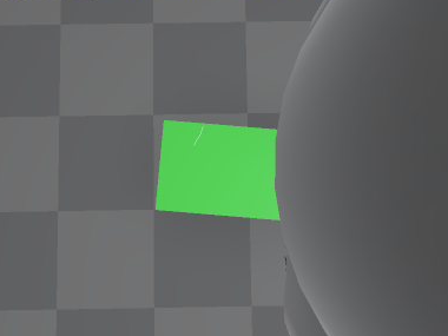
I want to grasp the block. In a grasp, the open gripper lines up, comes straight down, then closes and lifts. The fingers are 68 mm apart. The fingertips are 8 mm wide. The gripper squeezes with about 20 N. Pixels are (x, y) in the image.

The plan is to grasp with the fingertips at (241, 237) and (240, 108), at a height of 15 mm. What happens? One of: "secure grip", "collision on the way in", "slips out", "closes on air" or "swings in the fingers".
secure grip
